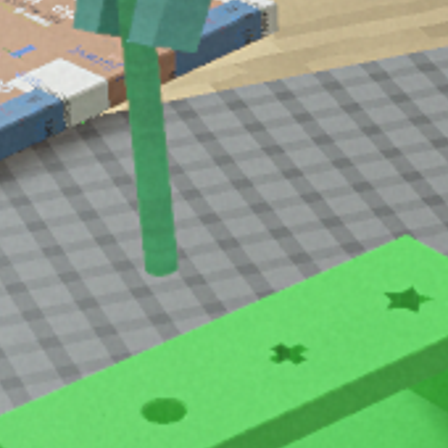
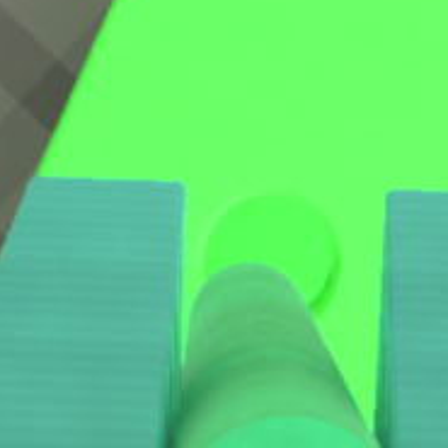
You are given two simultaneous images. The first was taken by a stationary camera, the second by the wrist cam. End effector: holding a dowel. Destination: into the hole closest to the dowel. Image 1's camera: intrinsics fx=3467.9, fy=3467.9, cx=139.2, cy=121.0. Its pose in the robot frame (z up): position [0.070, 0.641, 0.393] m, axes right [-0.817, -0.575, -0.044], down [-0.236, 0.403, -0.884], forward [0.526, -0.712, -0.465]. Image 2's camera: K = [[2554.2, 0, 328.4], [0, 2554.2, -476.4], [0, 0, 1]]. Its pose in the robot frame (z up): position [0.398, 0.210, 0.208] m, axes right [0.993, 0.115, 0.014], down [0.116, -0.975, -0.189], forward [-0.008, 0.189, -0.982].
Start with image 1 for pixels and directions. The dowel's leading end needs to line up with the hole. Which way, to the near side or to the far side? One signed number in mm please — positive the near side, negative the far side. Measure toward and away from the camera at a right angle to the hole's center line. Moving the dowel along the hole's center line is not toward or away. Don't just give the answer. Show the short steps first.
Tip at (161, 267), hole at (164, 410)
Gap along the axis ≈ 31.3 mm
Pushed straight in, it lands at (168, 410)
Its miss has a component of 0.6 px to the near side
Scale that way ≈ 2.85 px/mm
Offset = 0.6 / 2.85 = 0.2 mm
Answer: -0.2
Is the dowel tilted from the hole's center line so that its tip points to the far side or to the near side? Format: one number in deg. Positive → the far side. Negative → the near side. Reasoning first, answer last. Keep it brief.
If it were straight, the dowel would be seen about 60° from end-on
It's seen about 59° from end-on
Its tail end leans 60 - 59 = 1° to the near side, so its tip points to the far side
Answer: +1
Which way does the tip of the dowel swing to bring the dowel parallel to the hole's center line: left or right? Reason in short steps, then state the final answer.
Tip at (161, 267)
30 mm back along its center line: (147, 126)
If it were straight, that would be at (154, 124)
The difference has a component of 7.6 px left
At about 5.54 px/mm, that's 7.6 / 5.54 = 1.4 mm
Its tail end leans asin(1.4 / 30) = 3° that way, so its tip points right
Answer: Left
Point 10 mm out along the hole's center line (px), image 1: (162, 365)
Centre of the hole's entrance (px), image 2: (268, 263)
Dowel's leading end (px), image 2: (248, 324)
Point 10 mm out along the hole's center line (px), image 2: (266, 278)
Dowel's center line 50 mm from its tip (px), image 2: (269, 445)
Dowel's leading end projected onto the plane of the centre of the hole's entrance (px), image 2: (256, 266)
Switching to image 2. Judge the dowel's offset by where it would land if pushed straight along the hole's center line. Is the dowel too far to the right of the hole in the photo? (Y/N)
N
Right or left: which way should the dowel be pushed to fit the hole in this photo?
It should be pushed to the right.
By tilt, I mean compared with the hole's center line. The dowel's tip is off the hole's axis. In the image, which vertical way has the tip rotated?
Down
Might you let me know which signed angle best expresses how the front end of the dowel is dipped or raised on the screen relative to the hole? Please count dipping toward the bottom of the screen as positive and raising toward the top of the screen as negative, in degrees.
+2°
